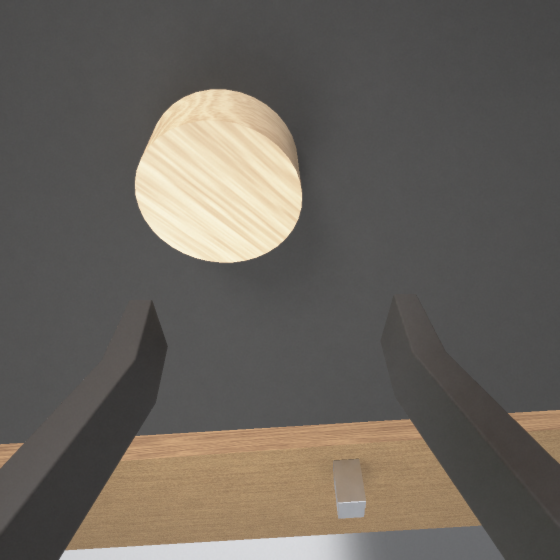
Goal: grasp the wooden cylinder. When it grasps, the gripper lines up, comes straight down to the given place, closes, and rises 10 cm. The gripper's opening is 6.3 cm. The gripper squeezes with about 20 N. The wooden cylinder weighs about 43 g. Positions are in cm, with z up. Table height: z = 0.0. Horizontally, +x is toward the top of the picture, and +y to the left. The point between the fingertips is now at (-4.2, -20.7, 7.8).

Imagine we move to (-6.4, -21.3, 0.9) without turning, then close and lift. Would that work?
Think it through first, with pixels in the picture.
Open fingertips: (213, 232) and (355, 229)
Their height above the table: 0.9 cm
Way in: a finger hits the wooden cylinder at (204, 238).
Answer: No

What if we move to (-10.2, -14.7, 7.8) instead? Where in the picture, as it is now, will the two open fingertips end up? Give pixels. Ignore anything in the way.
(35, 427) and (201, 422)

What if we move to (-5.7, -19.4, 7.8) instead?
(125, 355) and (333, 350)
